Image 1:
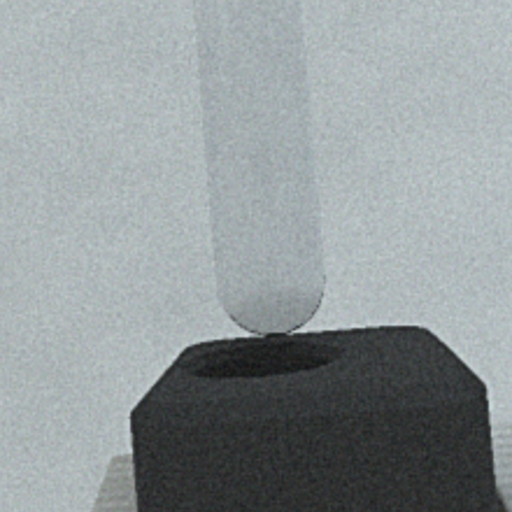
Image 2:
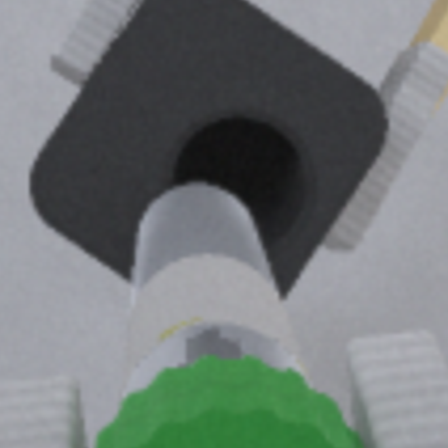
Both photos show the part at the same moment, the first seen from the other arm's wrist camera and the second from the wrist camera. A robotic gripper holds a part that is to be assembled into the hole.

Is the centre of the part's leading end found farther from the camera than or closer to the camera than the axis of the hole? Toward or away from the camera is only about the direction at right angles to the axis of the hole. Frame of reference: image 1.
farther
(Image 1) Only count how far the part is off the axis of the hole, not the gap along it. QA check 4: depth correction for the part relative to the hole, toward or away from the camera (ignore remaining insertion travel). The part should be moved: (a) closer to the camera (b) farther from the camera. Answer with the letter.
a
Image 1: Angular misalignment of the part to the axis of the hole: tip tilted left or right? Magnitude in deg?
0.0°
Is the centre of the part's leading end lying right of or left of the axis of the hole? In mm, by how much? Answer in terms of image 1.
right, 2.4 mm
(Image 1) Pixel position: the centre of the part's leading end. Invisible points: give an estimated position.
(275, 334)
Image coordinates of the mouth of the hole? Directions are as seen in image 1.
(261, 358)
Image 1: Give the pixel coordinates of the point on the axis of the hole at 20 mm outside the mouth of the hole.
(249, 220)
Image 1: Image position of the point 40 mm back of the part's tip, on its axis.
(253, 81)
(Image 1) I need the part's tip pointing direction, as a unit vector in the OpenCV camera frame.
[0.09, 1.00, -0.03]
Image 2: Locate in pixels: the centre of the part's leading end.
(195, 234)
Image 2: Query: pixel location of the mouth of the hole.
(239, 186)
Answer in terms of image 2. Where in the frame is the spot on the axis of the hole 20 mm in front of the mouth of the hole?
(247, 209)
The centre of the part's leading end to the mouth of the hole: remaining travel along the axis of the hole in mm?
1.8 mm
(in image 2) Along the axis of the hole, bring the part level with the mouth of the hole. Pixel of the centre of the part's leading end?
(195, 232)
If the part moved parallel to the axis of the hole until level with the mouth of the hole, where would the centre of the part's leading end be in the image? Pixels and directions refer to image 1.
(276, 345)
